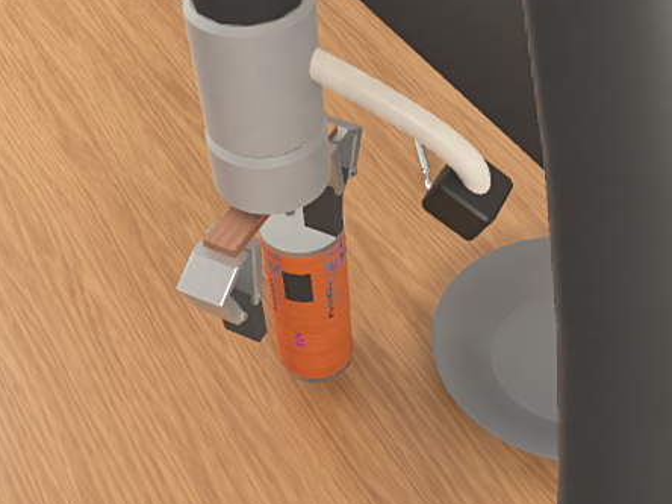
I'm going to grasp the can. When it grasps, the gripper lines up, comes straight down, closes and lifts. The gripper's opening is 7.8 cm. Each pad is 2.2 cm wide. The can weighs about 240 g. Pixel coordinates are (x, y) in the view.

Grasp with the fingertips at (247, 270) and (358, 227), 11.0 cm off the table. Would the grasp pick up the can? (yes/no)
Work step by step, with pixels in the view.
Way in: clear.
The fingers overlap it by 2.4 cm from their tips.
Width at the pads: 5.2 cm
Once gripped, the pads press on it head-on.
Weight: about 240 g
Center of mass: (309, 292), 0.0 cm horizontally from the middle of where it's gripped
The pads can hold that.
Answer: yes
